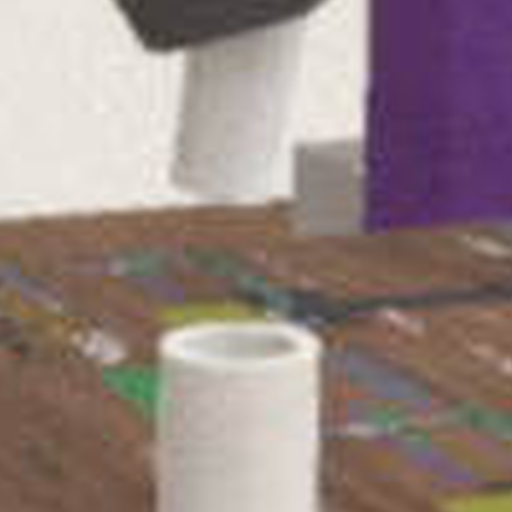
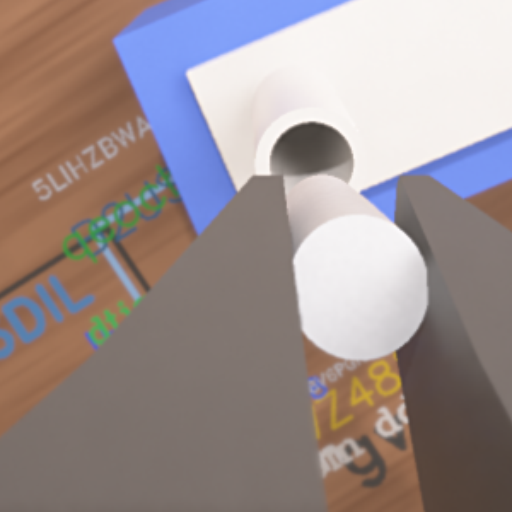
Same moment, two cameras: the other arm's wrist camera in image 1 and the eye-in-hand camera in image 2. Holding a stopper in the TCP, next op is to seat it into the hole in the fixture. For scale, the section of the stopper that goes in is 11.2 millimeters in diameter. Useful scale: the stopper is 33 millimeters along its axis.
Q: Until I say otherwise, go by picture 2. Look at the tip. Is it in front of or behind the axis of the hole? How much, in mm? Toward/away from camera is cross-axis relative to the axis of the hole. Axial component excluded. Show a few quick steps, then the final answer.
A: Picture 2: tip at [322, 216], hole at [311, 163]
Picture 1: tip at [219, 190], hole at [239, 344]
Let g be the gap along the axis, d the offset away from picture 2's camera, and s the offset to the right in picture 2
s ≈ -0.6 mm
In picture 2 it looks 6.5 mm out along the axis: 0.29 g + 0.96 d + 0.01 s = 6.5
In picture 1 it looks 15.1 mm out along the axis: 0.96 g - 0.03 d - 0.26 s = 15.1
Solving: g = 15.6 mm, d = 2.1 mm
So: 2.1 mm behind
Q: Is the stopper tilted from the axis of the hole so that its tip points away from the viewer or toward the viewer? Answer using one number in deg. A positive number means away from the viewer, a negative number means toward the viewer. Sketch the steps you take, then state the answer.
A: If it were straight, the stopper would be seen about 20° from end-on
It's seen about 11° from end-on
Its back end leans 20 - 11 = 9° toward the viewer, so its tip points away from the viewer
So: 9
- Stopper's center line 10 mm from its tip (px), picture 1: [236, 91]
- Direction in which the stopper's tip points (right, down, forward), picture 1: [-0.16, 0.95, 0.28]
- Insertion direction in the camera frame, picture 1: [0.00, 0.97, 0.25]
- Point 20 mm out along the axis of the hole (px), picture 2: [326, 211]
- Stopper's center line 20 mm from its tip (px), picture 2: [341, 253]
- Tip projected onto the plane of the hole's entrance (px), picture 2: [311, 178]
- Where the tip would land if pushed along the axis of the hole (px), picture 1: [218, 343]
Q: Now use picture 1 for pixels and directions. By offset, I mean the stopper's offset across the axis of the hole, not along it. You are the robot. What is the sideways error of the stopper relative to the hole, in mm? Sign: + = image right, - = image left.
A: -2.2 mm
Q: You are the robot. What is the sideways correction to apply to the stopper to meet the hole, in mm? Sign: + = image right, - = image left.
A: +2.2 mm
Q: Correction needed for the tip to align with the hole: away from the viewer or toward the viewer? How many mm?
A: 0.4 mm toward
